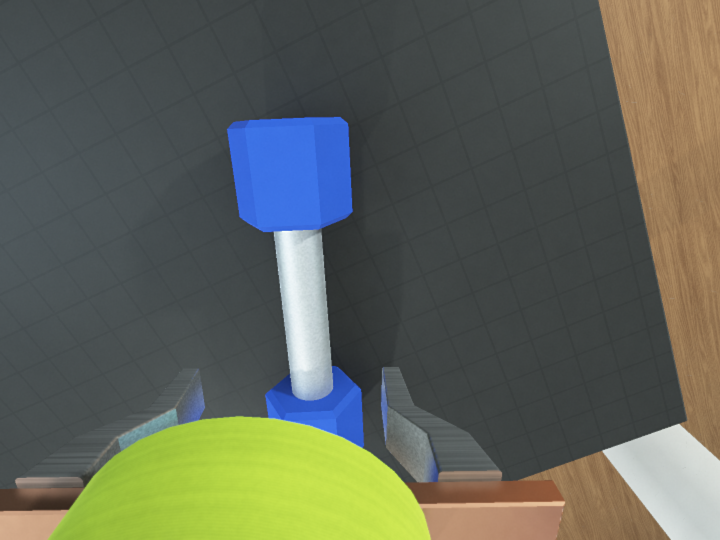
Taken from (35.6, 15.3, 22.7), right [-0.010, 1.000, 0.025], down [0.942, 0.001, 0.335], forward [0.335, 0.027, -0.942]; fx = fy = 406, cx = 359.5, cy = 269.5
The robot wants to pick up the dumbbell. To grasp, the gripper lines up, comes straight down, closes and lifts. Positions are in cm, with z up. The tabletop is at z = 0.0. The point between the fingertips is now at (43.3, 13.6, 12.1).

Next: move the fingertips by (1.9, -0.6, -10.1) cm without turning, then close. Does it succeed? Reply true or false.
true
